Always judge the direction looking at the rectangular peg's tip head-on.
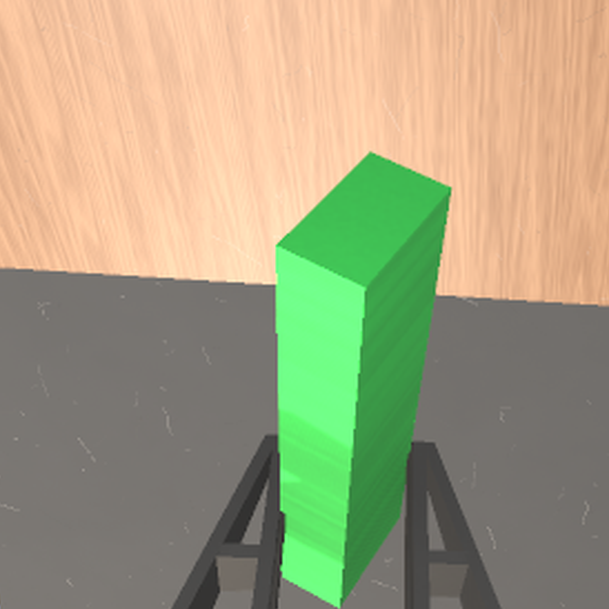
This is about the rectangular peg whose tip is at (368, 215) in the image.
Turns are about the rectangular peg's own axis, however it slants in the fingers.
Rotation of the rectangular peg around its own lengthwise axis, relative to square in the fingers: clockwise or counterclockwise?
Clockwise
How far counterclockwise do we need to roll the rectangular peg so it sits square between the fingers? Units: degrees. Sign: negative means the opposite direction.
29
